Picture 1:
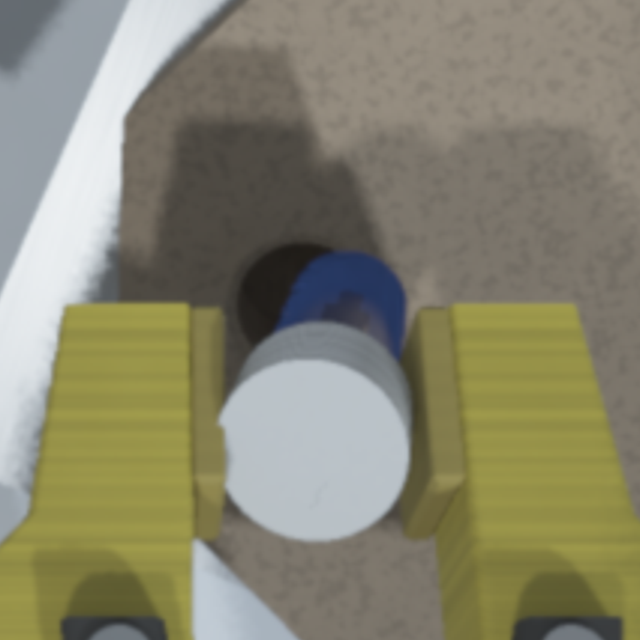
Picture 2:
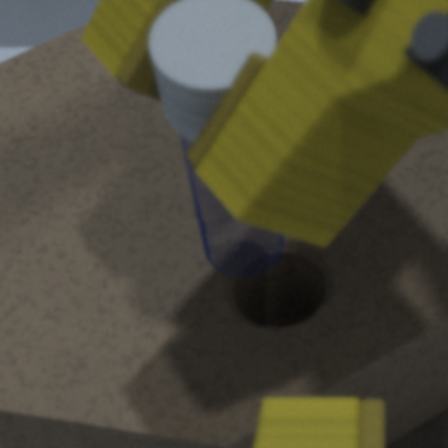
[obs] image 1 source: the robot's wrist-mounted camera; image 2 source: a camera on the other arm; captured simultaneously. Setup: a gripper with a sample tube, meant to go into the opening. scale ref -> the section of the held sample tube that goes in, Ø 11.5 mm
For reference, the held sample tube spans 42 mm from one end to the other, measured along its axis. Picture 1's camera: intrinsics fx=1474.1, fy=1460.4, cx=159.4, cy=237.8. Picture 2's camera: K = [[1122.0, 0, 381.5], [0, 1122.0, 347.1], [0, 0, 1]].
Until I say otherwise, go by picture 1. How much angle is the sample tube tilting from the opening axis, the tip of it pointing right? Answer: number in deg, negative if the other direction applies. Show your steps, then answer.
Tip at (349, 304)
30 mm back along its center line: (324, 398)
If it were straight, that would be at (374, 401)
The difference has a component of 49.5 px left
At about 12.73 px/mm, that's 49.5 / 12.73 = 3.9 mm
Its rear end leans asin(3.9 / 30) = 7° that way, so its tip points right
=> 7

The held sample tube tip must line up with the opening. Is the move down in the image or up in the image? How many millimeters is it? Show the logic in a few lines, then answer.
Tip at (349, 304), opening at (302, 308)
Gap along the axis ≈ 6.3 mm
Pushed straight in, it lands at (345, 288)
Its miss has a component of 20.6 px up in the image
Scale that way ≈ 9.31 px/mm
Offset = 20.6 / 9.31 = 2.2 mm
=> 2.2 mm down

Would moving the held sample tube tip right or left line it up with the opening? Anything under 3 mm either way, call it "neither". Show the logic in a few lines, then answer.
Tip at (349, 304), opening at (302, 308)
Gap along the axis ≈ 6.3 mm
Pushed straight in, it lands at (345, 288)
Its miss has a component of 42.1 px right
Scale that way ≈ 9.75 px/mm
Offset = 42.1 / 9.75 = 4.3 mm
=> Left
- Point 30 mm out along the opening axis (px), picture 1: (315, 401)
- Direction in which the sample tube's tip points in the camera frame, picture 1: [0.19, -0.21, 0.96]
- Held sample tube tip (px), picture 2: (244, 246)
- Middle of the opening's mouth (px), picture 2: (279, 284)
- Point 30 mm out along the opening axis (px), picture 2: (249, 139)
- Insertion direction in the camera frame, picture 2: [0.05, 0.55, 0.84]
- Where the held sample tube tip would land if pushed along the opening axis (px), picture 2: (250, 272)

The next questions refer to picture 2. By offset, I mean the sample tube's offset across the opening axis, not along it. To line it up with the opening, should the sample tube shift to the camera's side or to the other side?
the camera's side

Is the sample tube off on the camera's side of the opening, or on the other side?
the other side

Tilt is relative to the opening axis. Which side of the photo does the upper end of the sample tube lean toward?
The right.

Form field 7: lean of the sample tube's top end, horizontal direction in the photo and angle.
Right, 3°
